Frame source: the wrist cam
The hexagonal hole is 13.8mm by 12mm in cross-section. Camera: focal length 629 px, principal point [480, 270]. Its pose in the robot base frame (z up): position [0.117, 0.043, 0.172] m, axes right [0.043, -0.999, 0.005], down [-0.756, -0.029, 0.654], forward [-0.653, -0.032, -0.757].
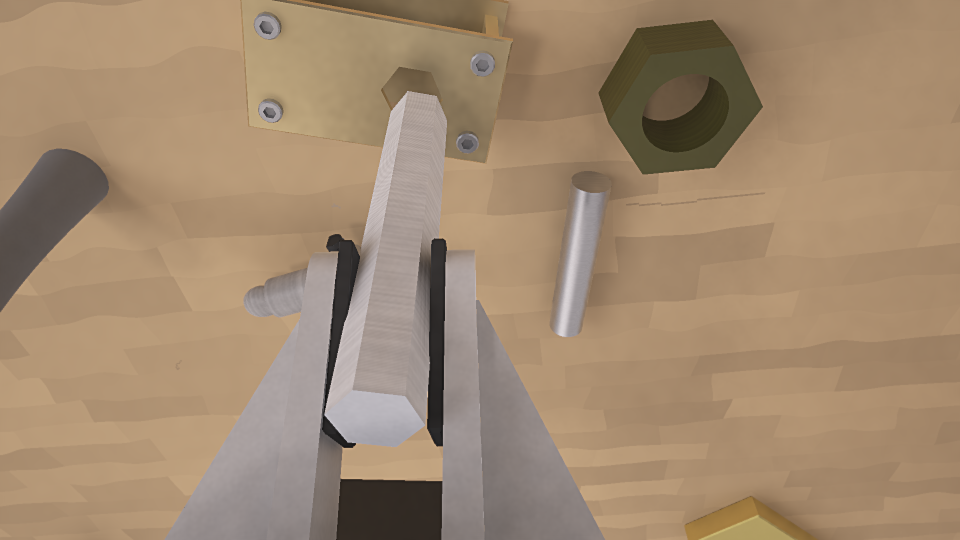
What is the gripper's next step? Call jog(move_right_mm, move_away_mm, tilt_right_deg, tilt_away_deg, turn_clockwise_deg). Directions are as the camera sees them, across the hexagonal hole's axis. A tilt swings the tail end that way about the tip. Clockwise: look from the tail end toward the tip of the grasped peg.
jog(-2.2, 0.3, 0, 0, 0)

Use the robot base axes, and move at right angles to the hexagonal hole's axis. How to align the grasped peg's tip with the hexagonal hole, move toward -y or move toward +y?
+y

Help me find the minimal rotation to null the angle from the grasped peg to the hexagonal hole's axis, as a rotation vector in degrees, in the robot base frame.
[0, 0, 0]

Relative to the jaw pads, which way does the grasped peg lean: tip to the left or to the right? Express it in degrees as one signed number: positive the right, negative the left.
0

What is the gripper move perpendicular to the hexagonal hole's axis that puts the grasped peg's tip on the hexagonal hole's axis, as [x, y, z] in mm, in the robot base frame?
[0.1, 2.2, 0.0]

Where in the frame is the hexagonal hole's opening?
[412, 95]

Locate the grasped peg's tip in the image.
[419, 116]

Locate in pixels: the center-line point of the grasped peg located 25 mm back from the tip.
[409, 181]

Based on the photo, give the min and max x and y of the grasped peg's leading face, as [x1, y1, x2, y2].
[392, 91, 445, 139]

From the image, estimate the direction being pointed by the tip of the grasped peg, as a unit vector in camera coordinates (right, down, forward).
[-0.01, -0.65, 0.76]

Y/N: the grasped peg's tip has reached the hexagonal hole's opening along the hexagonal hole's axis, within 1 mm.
no

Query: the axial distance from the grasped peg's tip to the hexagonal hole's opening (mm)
10 mm

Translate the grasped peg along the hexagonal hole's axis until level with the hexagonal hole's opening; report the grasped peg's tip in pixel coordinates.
[422, 95]

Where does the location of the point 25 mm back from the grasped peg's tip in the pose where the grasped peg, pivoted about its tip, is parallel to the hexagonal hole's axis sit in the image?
[409, 181]

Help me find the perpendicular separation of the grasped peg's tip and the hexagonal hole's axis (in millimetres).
2 mm
